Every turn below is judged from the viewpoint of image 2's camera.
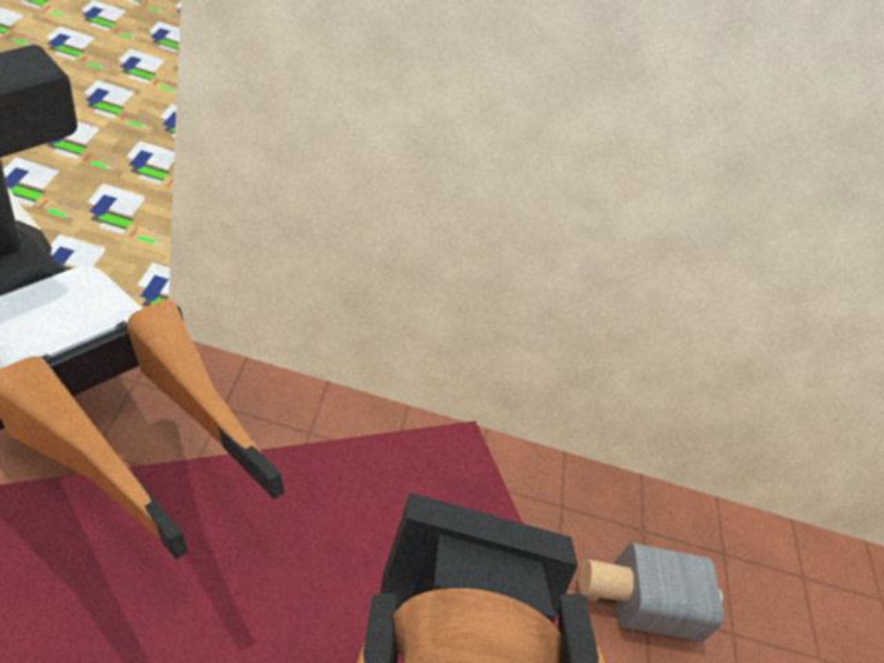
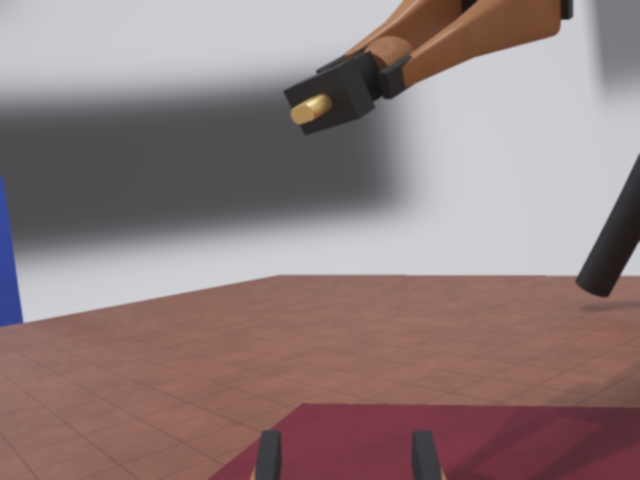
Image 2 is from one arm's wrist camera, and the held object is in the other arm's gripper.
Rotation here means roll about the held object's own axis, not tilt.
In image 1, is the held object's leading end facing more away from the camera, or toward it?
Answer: Away

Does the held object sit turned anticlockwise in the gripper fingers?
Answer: Yes
